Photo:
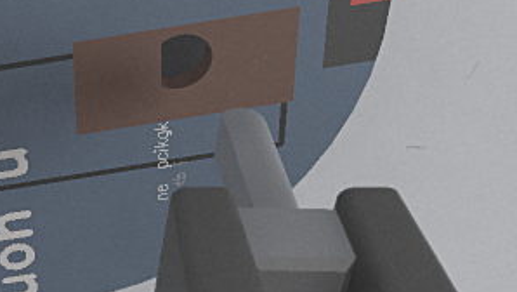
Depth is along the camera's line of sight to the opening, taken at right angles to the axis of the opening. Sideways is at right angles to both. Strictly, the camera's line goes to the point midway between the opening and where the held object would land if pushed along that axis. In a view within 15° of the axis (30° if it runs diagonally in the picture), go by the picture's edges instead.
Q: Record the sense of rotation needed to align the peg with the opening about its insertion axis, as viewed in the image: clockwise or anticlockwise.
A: anticlockwise
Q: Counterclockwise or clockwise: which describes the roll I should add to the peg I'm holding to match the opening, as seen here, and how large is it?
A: Counterclockwise, 7°.
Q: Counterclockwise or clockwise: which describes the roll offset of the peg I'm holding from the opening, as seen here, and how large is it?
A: Clockwise, 7°.
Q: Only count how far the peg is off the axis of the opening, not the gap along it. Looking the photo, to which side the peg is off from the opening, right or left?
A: Right
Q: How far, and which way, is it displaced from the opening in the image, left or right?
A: 1.9 mm right
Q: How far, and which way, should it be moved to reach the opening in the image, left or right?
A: 1.9 mm left
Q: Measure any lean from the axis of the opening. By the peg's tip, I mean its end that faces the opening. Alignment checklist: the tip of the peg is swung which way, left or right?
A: right
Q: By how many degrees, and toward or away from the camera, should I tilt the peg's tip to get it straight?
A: 4 degrees, toward the camera.
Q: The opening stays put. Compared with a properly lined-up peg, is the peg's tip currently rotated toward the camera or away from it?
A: The tip is rotated 4° away from the camera.
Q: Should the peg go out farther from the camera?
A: No
